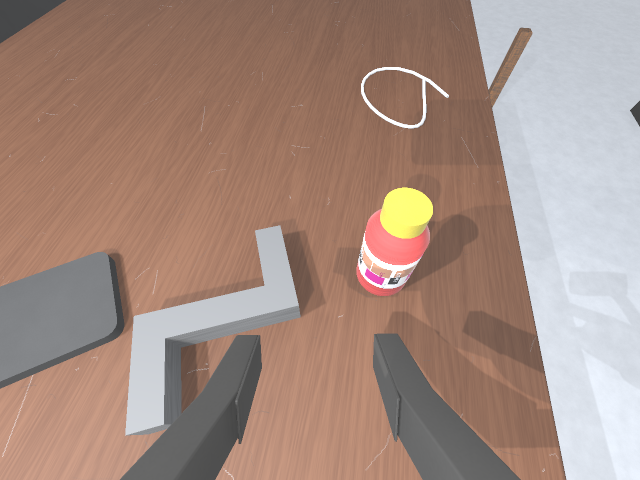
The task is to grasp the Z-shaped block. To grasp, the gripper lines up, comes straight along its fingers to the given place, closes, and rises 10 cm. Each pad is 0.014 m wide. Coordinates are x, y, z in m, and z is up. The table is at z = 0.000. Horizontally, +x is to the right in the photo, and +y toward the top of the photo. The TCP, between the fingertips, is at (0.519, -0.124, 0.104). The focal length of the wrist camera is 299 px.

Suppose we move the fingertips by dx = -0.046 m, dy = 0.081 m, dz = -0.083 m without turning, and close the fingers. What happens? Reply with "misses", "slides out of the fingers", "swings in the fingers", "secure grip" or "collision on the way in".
collision on the way in
